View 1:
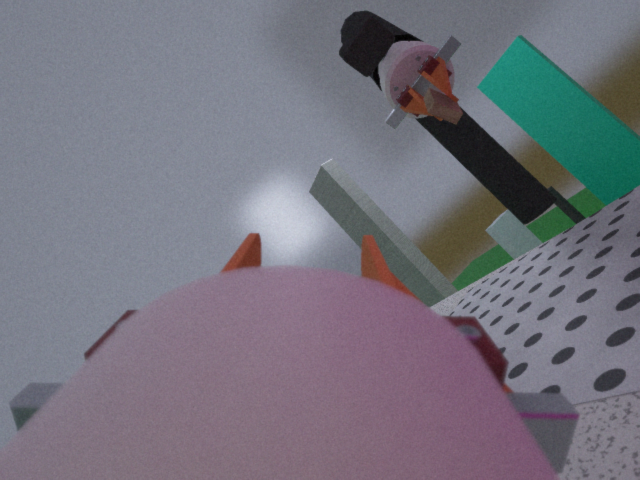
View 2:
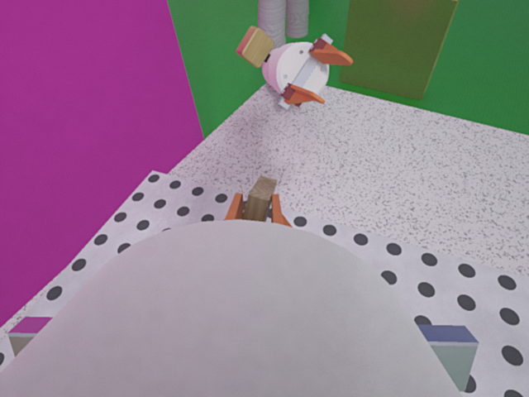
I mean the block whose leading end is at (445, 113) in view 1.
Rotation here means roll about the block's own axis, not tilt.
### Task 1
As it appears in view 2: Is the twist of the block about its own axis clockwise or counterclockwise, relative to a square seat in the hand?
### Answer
Clockwise
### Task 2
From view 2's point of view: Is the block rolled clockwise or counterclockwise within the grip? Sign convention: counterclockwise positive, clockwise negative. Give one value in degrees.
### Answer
-13
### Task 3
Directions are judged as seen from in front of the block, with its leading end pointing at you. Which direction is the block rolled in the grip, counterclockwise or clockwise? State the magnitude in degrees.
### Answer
13° counterclockwise
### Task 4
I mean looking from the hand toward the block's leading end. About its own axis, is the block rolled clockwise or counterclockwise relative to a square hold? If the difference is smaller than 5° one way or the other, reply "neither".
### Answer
Clockwise
